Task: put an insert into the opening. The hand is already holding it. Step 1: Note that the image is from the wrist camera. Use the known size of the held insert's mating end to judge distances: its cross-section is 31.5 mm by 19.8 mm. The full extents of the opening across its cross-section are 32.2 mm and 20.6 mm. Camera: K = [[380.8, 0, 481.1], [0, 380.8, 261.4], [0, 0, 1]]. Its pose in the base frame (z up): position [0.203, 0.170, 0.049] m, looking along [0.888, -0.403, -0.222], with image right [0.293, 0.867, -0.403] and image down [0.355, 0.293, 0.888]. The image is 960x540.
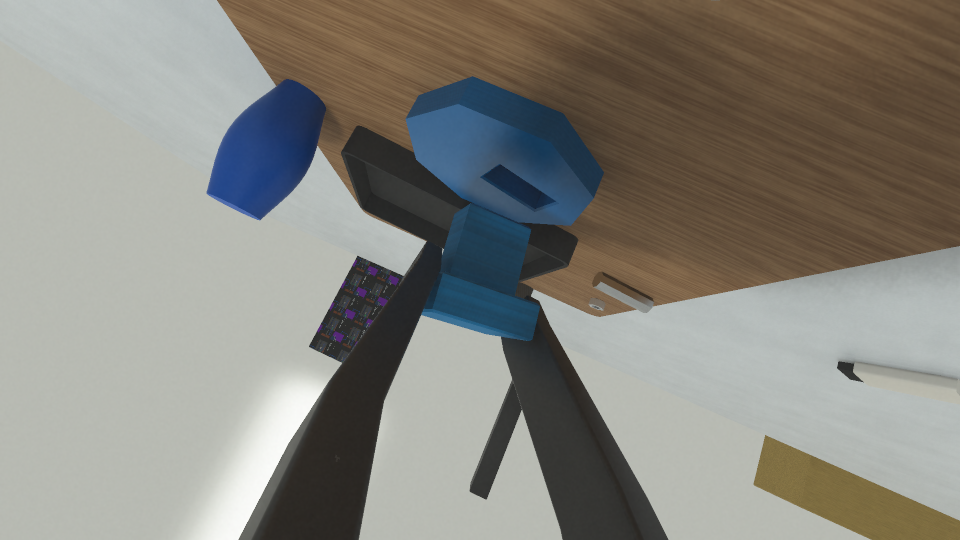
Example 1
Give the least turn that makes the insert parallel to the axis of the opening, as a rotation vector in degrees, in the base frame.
[8, -3, 0]
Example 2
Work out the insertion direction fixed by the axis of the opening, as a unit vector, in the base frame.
[0.00, 0.00, -1.00]
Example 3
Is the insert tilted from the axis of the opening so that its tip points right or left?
left
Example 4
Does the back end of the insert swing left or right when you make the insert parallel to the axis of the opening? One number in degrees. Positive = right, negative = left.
-9
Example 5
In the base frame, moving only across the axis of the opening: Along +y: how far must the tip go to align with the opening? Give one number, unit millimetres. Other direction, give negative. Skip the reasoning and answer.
+5.0
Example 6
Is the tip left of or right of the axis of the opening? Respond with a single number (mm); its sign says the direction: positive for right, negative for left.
-5.4
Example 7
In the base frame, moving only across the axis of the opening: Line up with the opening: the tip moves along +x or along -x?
+x
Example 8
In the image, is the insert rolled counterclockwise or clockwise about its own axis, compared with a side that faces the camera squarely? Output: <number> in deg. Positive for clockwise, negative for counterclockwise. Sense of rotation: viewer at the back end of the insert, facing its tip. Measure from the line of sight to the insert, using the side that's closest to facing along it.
+21
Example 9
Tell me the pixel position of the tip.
[492, 219]
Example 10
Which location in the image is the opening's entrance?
[518, 190]
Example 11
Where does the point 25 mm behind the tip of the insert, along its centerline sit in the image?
[478, 269]
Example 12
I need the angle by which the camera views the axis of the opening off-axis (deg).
65
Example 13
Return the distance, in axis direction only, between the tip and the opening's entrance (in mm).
18.6
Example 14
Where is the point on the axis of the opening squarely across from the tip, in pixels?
[503, 223]
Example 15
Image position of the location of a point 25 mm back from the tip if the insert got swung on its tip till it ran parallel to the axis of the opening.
[470, 266]
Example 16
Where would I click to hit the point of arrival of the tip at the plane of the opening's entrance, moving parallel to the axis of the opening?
[508, 185]
